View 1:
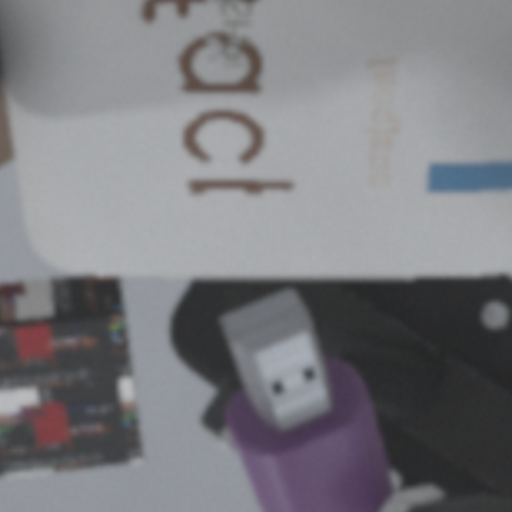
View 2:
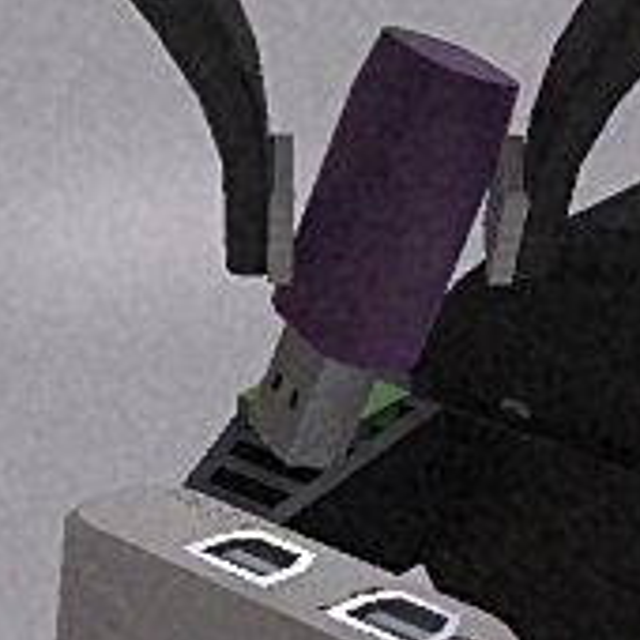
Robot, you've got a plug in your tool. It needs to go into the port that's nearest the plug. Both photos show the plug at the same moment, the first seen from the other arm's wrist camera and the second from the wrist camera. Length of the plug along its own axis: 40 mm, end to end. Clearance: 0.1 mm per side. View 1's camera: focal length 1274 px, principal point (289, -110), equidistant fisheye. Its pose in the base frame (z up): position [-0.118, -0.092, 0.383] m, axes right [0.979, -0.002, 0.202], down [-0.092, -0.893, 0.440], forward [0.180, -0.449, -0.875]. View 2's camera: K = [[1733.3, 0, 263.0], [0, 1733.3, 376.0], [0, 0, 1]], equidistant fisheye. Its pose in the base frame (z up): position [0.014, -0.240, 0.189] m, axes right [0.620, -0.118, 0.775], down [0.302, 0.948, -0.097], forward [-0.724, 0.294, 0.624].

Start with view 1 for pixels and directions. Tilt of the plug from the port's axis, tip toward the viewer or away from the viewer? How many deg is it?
Away, 5°
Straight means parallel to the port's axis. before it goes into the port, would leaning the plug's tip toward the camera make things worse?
no
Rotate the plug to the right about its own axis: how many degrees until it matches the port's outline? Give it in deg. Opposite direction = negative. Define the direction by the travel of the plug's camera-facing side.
-22
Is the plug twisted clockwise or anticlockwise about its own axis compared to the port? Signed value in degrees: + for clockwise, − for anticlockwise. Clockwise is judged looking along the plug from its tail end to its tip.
+22
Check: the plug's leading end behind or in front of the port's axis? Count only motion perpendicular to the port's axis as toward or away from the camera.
In front
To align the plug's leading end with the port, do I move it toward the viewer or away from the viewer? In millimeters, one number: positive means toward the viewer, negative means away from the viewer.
-2
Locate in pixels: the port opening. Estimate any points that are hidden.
(250, 222)
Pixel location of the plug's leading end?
(268, 320)
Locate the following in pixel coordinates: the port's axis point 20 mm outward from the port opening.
(253, 359)
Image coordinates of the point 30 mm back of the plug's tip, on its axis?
(329, 505)
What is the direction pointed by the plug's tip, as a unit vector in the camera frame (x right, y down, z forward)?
[-0.22, -0.90, -0.37]
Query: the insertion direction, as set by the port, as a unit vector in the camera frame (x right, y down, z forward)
[0.00, -0.89, -0.46]
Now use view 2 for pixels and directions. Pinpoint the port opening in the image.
(255, 555)
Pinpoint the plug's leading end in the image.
(297, 446)
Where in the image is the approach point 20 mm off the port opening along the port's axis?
(278, 359)
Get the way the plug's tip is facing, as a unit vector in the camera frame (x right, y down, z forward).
[-0.33, 0.87, 0.36]
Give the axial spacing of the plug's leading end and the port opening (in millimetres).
11 mm
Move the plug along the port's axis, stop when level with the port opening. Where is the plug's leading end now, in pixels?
(283, 554)
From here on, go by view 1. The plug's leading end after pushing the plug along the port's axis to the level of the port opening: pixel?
(266, 238)
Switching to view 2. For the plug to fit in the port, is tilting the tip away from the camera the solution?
No
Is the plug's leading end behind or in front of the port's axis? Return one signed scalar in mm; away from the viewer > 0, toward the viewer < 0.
+1
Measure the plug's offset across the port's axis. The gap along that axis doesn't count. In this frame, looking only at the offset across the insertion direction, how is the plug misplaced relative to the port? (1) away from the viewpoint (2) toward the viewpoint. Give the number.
1
